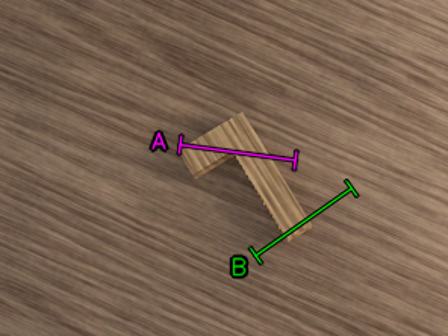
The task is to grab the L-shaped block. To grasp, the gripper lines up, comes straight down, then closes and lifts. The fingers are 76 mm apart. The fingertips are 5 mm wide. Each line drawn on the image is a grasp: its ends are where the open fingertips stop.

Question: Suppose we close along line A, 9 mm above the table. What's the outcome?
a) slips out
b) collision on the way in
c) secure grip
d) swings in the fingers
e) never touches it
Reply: a
